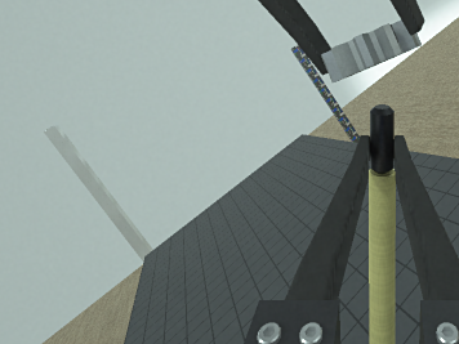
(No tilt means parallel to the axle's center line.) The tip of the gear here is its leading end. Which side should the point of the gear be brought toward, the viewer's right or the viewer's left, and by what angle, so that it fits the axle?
The viewer's left, 23°

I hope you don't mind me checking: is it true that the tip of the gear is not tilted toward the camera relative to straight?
No

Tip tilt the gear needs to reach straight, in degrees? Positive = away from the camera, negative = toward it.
+13°

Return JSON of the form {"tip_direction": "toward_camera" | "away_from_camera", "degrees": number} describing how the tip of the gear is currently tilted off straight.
{"tip_direction": "toward_camera", "degrees": 13}

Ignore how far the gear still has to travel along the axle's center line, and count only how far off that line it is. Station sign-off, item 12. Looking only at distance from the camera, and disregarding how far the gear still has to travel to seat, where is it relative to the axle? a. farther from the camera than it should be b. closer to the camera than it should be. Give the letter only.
b

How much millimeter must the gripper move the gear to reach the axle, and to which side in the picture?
1.8 mm to the right

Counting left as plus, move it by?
-1.8 mm
